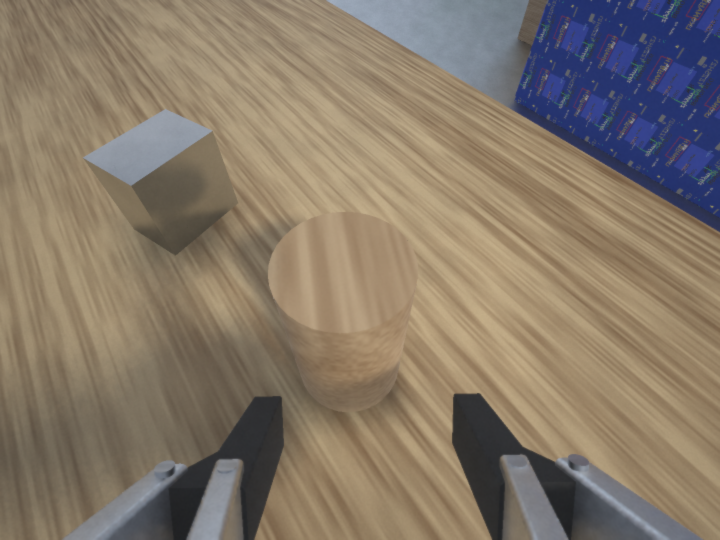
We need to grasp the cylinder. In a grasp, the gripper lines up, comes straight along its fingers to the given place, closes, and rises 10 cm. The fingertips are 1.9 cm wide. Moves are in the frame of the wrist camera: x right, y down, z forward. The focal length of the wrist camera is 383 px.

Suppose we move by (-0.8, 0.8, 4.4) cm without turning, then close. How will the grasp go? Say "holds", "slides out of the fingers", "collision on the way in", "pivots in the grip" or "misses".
slides out of the fingers
